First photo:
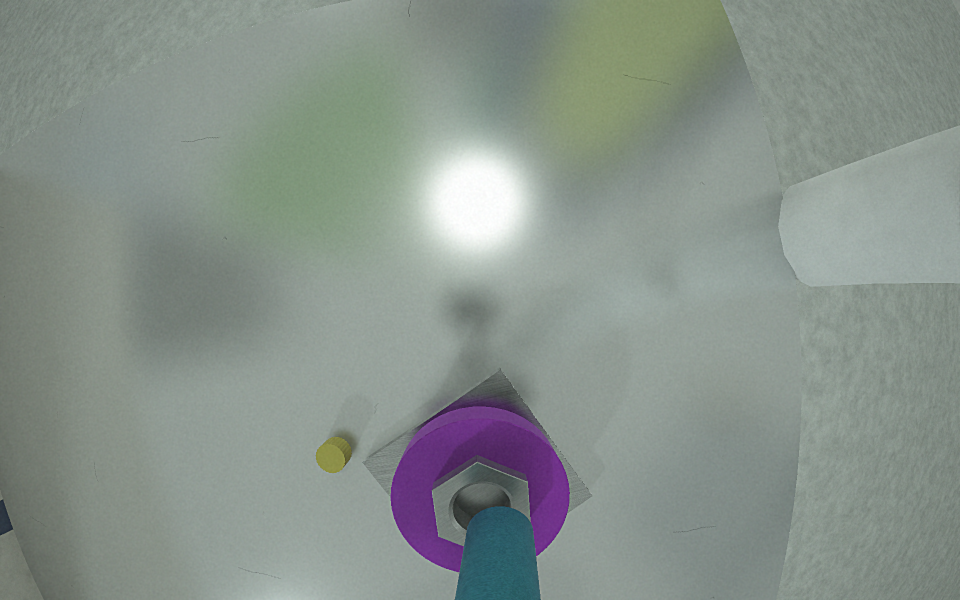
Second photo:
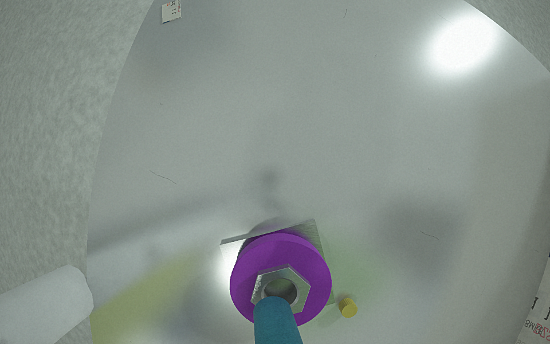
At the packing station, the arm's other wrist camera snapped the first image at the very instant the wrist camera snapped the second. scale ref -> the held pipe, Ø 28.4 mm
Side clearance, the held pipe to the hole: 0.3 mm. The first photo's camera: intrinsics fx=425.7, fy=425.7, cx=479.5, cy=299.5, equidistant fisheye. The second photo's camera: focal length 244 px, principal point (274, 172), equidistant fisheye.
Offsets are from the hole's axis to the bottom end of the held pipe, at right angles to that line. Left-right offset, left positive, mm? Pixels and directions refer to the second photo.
7.3 mm

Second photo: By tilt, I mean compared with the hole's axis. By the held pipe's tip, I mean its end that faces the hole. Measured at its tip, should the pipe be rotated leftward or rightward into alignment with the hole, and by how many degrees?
Rightward, 5°

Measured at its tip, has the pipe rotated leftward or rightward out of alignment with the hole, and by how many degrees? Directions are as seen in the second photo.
Leftward, 5°
